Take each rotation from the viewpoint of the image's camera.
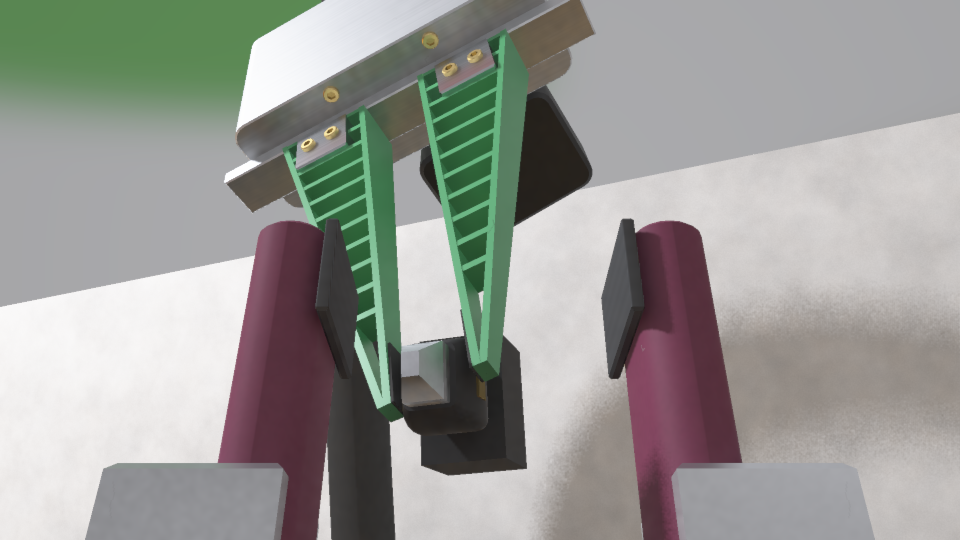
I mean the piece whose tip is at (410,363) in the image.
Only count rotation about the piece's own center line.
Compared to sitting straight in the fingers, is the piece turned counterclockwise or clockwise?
clockwise
